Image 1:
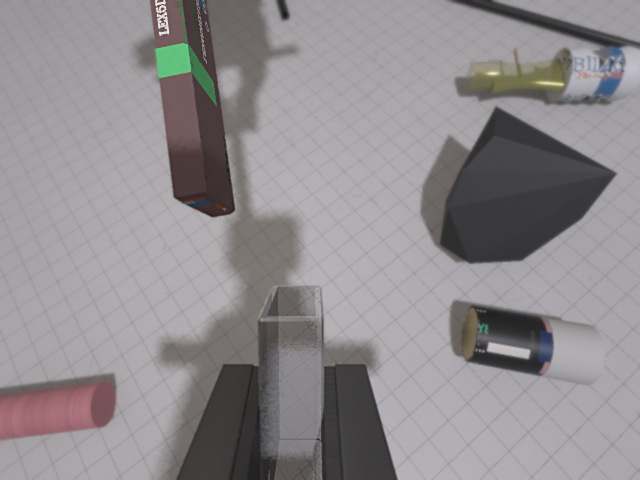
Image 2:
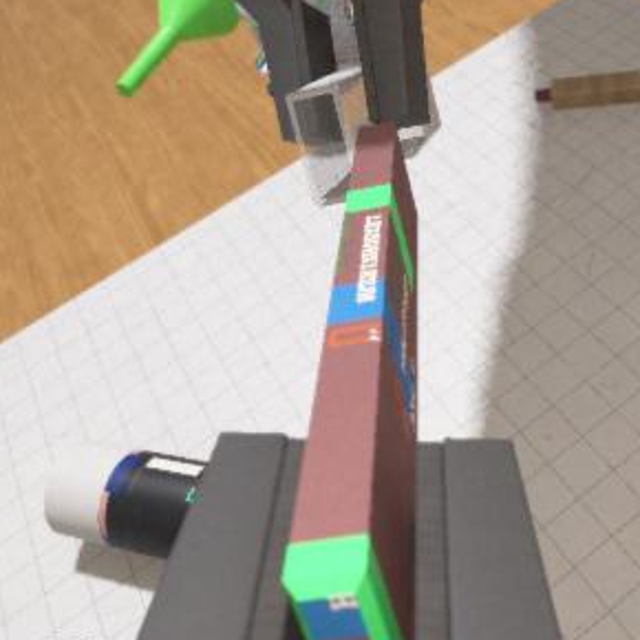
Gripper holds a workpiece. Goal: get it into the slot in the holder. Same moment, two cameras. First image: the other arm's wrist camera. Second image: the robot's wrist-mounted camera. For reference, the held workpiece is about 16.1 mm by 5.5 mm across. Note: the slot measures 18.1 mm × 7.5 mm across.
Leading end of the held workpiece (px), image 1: (208, 209)
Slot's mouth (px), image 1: (294, 299)
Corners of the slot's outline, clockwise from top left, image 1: (277, 286), (315, 286), (315, 315), (266, 315)
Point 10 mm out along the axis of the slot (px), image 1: (293, 243)
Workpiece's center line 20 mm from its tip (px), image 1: (195, 104)
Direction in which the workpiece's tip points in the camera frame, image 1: [0.16, 0.98, -0.11]
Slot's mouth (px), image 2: (325, 147)
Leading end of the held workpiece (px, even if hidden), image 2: (389, 169)
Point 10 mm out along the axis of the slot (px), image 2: (305, 161)
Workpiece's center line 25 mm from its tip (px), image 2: (382, 259)
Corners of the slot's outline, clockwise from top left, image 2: (292, 101), (331, 92), (357, 193), (318, 200)
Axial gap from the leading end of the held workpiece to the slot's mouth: 15.8 mm
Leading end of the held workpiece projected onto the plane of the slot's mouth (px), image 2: (412, 145)
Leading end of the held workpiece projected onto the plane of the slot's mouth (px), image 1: (211, 295)
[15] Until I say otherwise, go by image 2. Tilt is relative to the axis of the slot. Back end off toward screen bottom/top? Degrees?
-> Toward screen bottom, 11.0°
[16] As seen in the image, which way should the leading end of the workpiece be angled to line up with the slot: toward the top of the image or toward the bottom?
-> bottom
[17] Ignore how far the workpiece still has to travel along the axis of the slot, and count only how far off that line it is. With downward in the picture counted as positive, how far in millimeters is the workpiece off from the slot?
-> -1.3 mm
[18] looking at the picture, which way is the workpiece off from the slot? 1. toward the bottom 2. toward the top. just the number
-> 2
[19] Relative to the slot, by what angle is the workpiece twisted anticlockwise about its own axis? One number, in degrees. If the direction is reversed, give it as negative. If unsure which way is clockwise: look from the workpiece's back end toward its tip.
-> -3.2
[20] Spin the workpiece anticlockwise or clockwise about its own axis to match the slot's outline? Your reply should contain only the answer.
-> Anticlockwise
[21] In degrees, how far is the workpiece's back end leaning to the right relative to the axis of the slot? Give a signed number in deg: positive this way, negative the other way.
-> 12.3
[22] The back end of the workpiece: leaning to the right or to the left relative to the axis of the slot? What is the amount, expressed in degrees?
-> 12.3° right
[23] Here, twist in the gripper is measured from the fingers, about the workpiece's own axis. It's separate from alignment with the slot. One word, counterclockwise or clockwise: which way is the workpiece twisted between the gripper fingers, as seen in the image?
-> counterclockwise
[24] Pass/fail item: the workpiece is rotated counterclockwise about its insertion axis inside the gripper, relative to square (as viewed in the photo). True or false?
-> True
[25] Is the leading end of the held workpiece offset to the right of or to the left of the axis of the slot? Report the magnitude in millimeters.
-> 15.5 mm right
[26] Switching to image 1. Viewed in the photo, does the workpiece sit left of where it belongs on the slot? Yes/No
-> Yes
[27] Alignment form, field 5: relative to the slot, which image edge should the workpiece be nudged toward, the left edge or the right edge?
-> Right edge
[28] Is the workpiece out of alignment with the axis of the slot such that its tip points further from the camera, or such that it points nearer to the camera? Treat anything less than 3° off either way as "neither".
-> Nearer
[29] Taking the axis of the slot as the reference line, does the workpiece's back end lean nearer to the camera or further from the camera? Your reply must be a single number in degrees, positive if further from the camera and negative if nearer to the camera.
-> 15.2
